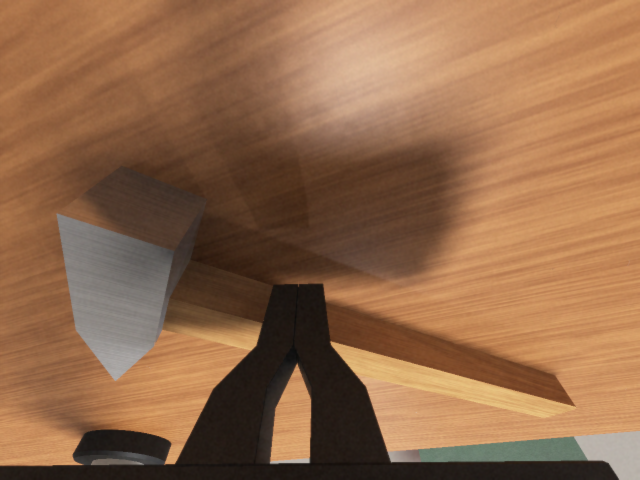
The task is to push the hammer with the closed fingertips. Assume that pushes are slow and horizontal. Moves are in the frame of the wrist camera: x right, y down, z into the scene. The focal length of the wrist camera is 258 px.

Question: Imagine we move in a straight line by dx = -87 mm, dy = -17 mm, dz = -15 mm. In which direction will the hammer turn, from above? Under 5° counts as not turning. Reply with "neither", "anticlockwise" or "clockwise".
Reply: anticlockwise
